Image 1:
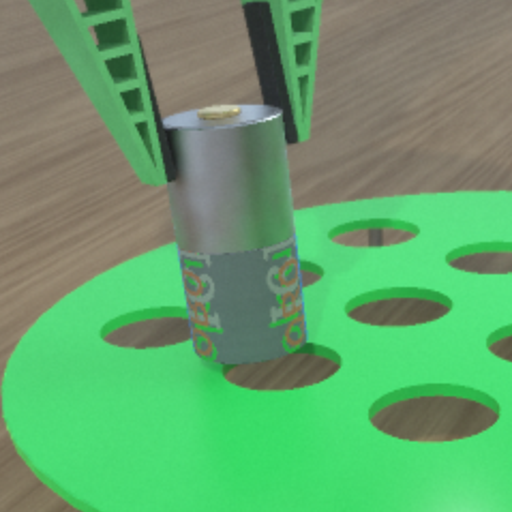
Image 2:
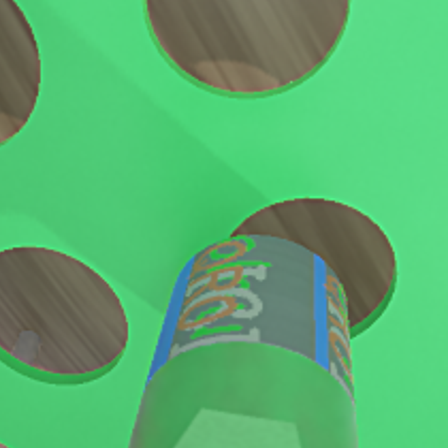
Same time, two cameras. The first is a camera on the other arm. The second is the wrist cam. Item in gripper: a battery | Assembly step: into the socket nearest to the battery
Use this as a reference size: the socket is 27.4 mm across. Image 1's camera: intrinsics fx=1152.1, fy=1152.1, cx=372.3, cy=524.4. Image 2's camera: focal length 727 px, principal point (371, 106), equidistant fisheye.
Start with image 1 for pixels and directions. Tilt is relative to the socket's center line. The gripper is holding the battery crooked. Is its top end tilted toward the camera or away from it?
away
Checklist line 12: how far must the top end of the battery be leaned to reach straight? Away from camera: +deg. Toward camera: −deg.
-2.6°
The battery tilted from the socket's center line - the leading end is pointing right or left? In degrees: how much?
Right, 1.4°
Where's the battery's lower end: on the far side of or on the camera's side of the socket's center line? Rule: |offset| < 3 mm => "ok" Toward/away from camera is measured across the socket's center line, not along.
Far side
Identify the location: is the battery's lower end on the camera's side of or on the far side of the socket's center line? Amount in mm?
Far side, 5 mm
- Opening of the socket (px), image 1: (281, 365)
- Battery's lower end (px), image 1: (251, 344)
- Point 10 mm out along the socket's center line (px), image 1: (277, 323)
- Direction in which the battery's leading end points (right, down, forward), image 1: [0.08, 0.87, 0.49]
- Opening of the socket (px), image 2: (307, 278)
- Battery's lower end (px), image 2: (259, 310)
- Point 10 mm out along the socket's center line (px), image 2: (311, 317)
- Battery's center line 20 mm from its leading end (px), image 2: (250, 399)
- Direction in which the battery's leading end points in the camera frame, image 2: [-0.07, -0.32, 0.94]
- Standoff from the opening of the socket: 4 mm
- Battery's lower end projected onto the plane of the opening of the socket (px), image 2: (259, 295)
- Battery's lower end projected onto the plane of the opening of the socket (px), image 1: (252, 359)
